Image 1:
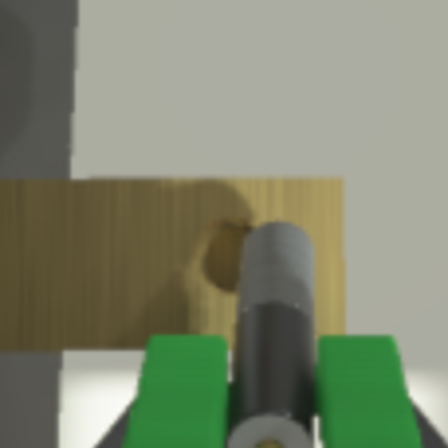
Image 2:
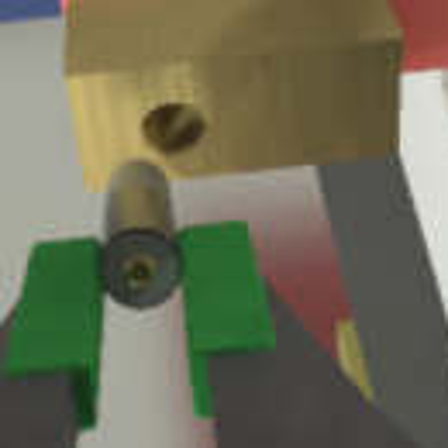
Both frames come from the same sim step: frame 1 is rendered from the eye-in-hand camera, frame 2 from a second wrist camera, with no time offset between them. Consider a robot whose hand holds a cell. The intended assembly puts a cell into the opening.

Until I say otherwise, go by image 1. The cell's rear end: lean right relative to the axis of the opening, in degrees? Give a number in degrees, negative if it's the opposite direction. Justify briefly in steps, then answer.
Tip at (278, 251)
30 mm back along its center line: (272, 375)
If it were straight, that would be at (276, 246)
The difference has a component of 4.0 px left
At about 8.27 px/mm, that's 4.0 / 8.27 = 0.5 mm
Its rear end leans asin(0.5 / 30) = 1° that way, so its tip points right
Answer: -1
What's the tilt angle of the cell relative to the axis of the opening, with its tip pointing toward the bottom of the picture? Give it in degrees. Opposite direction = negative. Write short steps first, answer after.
Tip at (278, 251)
30 mm back along its center line: (272, 375)
If it were straight, that would be at (276, 246)
The difference has a component of 130.0 px toward the bottom of the picture
At about 8.37 px/mm, that's 130.0 / 8.37 = 15.5 mm
Its rear end leans asin(15.5 / 30) = 31° that way, so its tip points toward the top of the picture
Answer: -31
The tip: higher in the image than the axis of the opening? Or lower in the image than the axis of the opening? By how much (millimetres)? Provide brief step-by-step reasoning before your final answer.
Tip at (278, 251), opening at (233, 256)
Gap along the axis ≈ 13.3 mm
Pushed straight in, it lands at (278, 253)
Its miss has a component of 3.0 px toward the top of the picture
Scale that way ≈ 6.45 px/mm
Offset = 3.0 / 6.45 = 0.5 mm
Answer: 0.5 mm higher
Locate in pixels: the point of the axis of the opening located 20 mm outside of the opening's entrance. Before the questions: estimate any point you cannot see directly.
(227, 253)
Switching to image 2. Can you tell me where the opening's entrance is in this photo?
(173, 130)
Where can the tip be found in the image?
(138, 189)
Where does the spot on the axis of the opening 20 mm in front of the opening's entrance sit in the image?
(183, 211)
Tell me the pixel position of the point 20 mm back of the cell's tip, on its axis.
(138, 220)
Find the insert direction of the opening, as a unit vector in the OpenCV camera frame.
[-0.06, -0.55, 0.83]
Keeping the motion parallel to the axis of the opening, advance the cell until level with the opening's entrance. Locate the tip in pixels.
(134, 136)
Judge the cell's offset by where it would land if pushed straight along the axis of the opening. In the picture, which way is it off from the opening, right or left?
left
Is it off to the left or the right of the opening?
left
